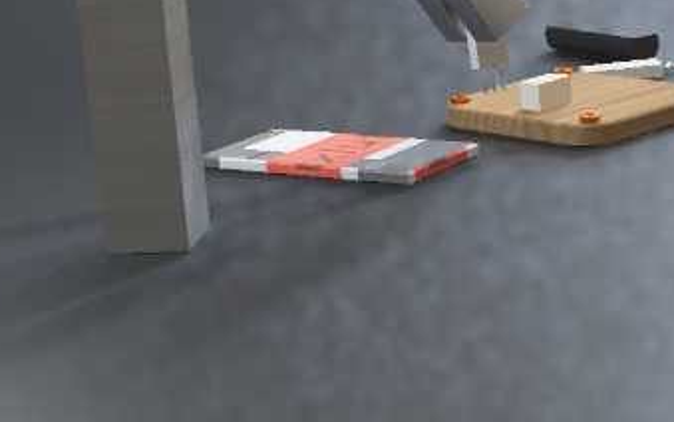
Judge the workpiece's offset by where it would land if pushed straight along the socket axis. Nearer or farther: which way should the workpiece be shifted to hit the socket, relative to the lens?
Farther

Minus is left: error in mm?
-12.4 mm

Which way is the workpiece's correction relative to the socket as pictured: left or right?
Right

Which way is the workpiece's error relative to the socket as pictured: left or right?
Left

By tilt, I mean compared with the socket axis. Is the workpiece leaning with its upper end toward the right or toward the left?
Its upper end is leaning toward the left.

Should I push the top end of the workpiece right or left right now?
Right
